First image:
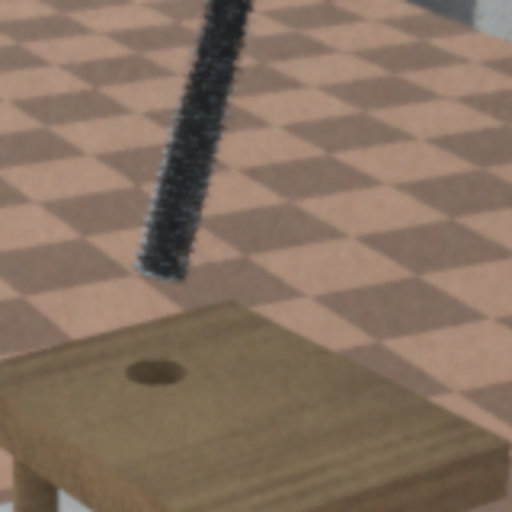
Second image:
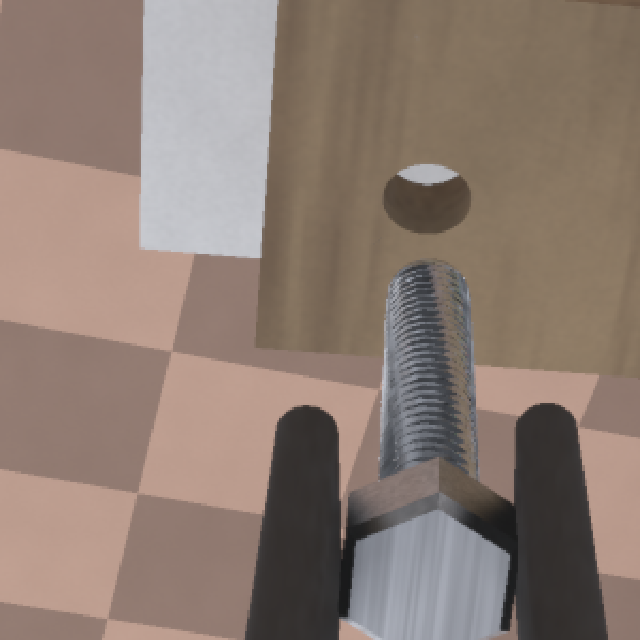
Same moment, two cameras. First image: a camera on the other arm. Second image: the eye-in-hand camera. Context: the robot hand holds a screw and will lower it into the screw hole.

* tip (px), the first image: x=158, y=275
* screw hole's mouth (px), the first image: x=156, y=372
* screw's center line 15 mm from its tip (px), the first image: x=197, y=130
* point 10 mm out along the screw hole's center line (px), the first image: x=157, y=282
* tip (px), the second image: x=428, y=295
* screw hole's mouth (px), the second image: x=427, y=199
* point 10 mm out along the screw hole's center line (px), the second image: x=426, y=288
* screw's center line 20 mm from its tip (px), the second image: x=428, y=423
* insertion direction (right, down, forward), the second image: [-0.01, -0.65, 0.76]
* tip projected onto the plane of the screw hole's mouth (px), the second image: x=429, y=199
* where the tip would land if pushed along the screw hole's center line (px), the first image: x=157, y=373

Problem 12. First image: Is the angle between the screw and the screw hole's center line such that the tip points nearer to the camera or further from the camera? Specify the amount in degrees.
12° nearer

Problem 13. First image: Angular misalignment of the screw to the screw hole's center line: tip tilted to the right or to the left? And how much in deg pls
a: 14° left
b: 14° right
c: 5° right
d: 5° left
a

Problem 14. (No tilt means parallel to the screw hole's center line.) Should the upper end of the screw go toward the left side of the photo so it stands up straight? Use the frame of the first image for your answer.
Yes

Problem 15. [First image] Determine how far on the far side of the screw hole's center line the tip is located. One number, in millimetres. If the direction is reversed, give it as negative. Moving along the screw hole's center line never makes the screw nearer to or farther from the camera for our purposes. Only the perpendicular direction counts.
-0.1
